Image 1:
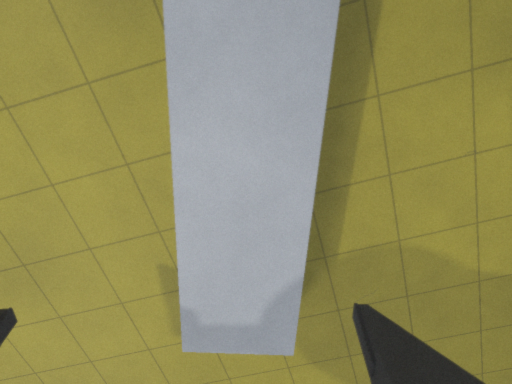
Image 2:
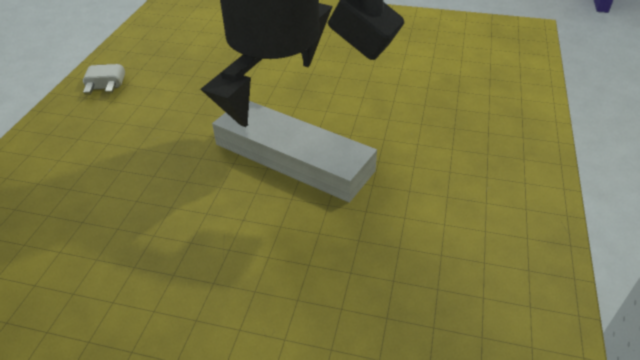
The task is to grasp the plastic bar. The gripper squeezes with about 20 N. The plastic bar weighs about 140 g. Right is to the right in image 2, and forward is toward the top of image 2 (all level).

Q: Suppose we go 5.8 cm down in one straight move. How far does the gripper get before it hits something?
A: About 5.1 cm
